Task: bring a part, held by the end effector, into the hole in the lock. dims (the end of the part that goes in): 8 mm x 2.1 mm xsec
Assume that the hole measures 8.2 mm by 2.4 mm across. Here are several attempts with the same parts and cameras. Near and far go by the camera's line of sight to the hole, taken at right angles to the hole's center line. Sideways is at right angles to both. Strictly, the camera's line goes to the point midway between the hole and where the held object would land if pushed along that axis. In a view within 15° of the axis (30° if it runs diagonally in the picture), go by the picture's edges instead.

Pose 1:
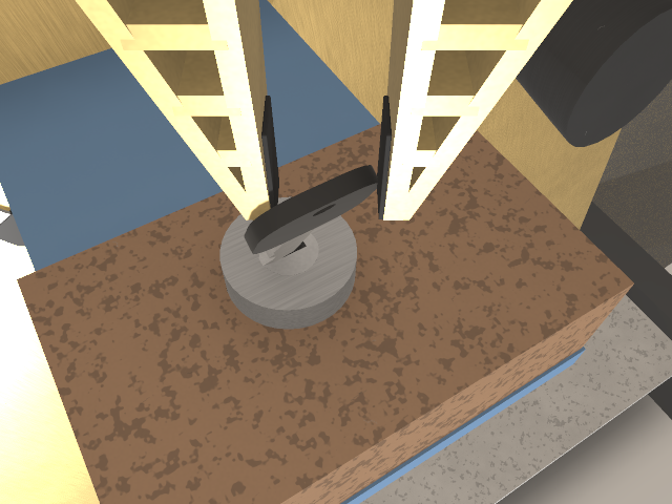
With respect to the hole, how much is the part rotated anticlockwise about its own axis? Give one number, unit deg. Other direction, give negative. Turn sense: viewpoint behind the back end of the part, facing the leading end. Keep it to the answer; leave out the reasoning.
0
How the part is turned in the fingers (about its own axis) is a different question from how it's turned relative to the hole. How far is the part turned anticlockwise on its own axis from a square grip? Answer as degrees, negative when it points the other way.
+28
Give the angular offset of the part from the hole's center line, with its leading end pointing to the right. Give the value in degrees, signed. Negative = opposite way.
-10
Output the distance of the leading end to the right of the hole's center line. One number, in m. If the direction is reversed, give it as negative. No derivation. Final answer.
-0.0035
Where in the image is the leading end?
(274, 256)
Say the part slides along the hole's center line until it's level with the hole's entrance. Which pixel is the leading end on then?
(274, 258)
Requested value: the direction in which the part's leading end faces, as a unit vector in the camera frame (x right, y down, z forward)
[-0.23, 0.18, 0.95]

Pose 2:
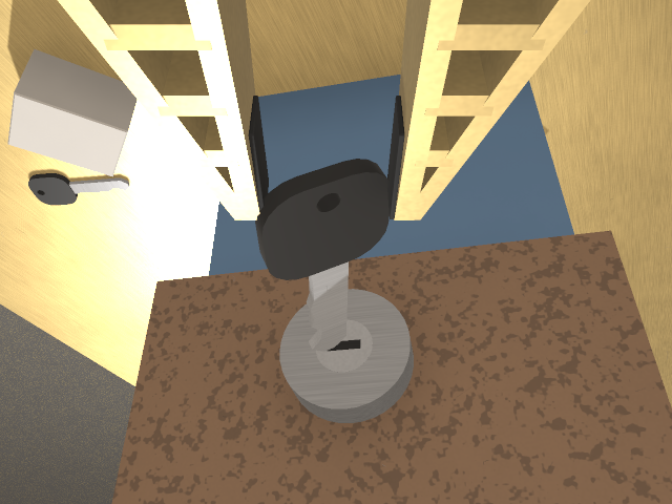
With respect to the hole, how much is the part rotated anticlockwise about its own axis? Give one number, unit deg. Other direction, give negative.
+24
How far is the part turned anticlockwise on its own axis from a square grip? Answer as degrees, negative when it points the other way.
+24
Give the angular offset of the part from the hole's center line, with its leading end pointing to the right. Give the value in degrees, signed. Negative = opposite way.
-10
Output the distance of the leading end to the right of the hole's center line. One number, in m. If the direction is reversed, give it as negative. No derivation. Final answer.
-0.0035
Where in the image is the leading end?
(327, 345)
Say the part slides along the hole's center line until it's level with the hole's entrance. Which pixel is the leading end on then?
(338, 370)
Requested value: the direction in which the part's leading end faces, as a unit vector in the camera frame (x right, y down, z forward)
[0.00, 0.59, 0.81]

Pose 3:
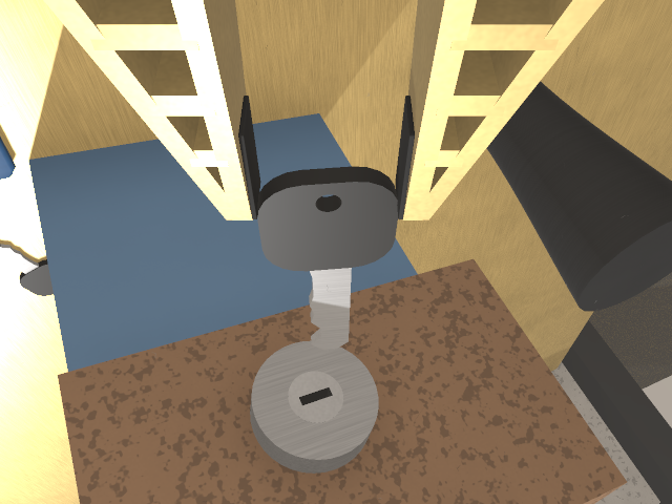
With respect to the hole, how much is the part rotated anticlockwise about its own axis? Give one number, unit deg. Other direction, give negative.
-18
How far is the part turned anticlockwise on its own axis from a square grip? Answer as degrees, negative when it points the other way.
+5
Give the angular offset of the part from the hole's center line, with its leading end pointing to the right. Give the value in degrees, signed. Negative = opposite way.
+7
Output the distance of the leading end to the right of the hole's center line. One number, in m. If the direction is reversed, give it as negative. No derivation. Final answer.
0.0000
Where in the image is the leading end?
(329, 345)
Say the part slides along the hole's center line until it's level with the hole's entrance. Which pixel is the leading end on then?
(315, 396)
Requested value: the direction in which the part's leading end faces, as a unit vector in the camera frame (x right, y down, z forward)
[0.00, 0.59, 0.81]

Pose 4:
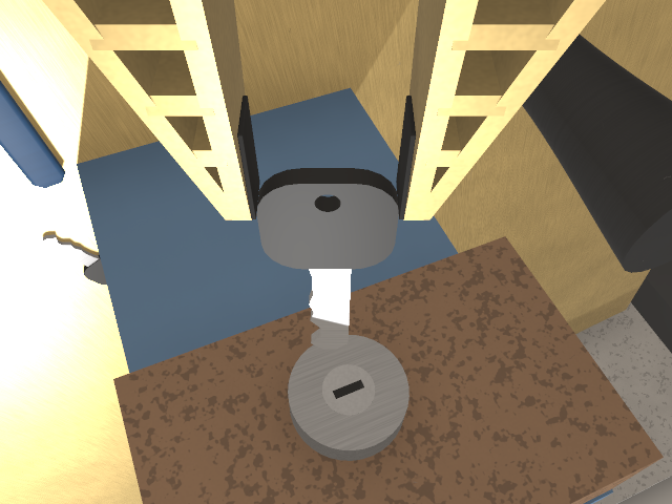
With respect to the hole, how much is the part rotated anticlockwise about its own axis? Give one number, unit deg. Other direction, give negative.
-23
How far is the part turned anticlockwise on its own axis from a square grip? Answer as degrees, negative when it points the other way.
0
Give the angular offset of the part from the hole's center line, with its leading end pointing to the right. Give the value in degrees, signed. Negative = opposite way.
+1
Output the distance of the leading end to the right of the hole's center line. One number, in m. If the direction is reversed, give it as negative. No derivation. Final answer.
-0.0051
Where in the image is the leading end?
(329, 345)
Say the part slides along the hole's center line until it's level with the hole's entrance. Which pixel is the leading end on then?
(328, 397)
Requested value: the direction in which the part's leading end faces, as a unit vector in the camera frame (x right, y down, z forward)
[0.00, 0.59, 0.81]

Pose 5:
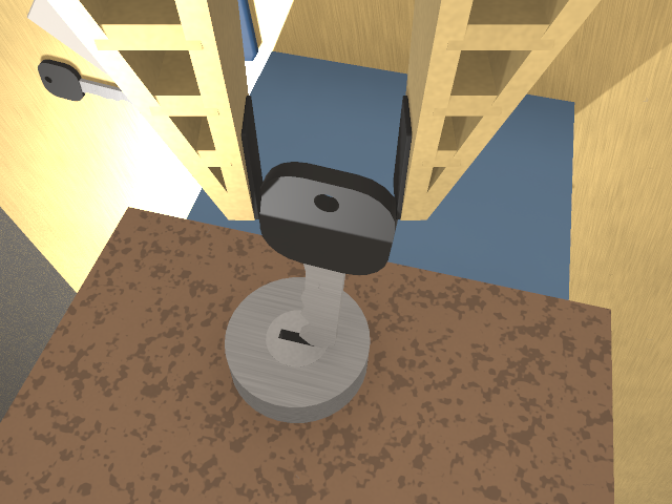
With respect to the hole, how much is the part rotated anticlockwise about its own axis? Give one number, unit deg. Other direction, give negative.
0
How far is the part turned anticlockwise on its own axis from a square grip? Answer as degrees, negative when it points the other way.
-15
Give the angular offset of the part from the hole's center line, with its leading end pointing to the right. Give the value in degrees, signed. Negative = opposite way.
-3
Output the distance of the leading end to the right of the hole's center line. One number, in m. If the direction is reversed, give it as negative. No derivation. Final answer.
+0.0043
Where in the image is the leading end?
(317, 342)
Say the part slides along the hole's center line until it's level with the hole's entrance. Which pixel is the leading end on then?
(317, 342)
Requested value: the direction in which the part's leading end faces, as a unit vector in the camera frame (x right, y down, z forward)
[-0.06, 0.58, 0.81]

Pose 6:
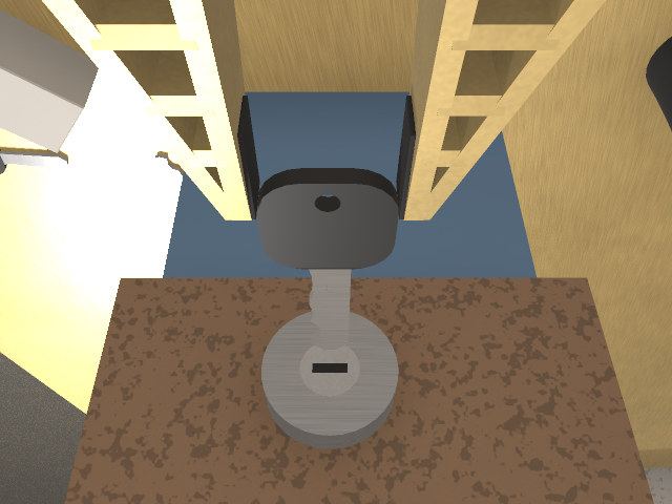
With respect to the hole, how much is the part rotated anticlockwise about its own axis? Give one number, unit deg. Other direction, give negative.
0
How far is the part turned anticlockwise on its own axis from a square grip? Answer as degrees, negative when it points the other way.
0
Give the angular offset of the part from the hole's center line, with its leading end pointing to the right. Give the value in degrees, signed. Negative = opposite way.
0
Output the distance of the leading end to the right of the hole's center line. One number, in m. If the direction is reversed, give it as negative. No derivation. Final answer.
0.0000
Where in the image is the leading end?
(329, 345)
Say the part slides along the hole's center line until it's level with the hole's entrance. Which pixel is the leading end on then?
(329, 368)
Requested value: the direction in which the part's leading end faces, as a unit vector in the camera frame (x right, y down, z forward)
[0.00, 0.59, 0.81]

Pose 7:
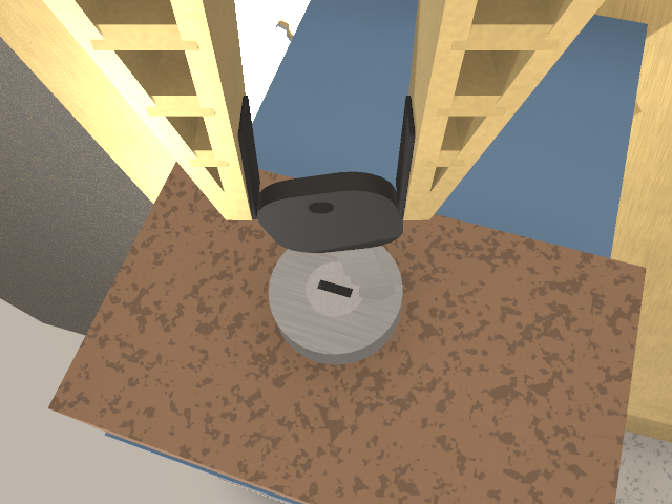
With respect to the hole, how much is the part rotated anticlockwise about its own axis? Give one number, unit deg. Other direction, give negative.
+19
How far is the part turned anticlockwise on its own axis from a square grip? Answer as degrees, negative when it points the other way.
+1
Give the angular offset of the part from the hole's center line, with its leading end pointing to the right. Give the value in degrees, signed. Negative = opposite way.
+11
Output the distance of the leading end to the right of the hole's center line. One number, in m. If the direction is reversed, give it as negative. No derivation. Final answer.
+0.0100
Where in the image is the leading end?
(379, 295)
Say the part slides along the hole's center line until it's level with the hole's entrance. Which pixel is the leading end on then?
(378, 303)
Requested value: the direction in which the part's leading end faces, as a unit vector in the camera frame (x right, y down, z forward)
[0.25, 0.37, 0.90]
